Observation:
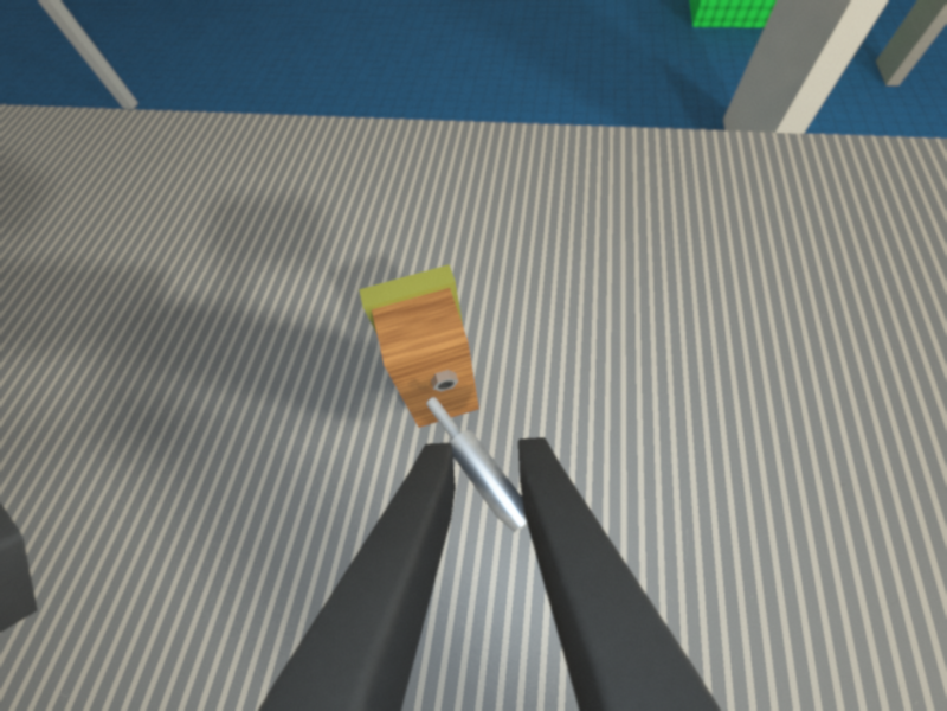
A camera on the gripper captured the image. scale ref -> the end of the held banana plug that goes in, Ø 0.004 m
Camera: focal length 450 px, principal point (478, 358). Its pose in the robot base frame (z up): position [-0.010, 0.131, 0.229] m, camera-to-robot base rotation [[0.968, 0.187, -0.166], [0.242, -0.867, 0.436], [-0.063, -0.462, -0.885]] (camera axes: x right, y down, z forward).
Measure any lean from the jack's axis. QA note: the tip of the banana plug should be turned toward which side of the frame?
Right

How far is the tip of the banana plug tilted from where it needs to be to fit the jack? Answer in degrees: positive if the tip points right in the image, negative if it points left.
-19°

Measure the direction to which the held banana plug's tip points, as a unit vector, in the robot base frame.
[-0.77, 0.64, -0.03]

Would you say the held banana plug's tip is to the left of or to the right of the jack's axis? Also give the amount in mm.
7.0 mm left

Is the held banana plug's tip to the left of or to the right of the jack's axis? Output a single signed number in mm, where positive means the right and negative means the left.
-7.0

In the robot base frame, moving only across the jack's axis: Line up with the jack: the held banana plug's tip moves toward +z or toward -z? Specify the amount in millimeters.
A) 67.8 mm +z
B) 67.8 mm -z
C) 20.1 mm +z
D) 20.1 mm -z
D

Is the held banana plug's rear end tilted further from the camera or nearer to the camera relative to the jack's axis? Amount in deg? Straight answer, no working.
2° nearer

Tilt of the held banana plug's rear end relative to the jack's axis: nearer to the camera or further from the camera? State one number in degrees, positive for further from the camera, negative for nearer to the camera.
-2

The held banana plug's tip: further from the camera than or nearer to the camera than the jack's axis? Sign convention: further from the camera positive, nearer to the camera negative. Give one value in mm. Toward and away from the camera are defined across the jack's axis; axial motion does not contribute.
-19.9

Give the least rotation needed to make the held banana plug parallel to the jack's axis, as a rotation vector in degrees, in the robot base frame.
[2, 1, -19]
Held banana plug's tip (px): (430, 400)
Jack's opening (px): (445, 385)
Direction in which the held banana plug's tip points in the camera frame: [-0.58, -0.69, 0.43]
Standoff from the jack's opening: 13.4 mm
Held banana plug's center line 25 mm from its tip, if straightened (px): (449, 469)
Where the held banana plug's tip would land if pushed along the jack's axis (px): (421, 367)
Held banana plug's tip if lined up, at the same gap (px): (454, 415)
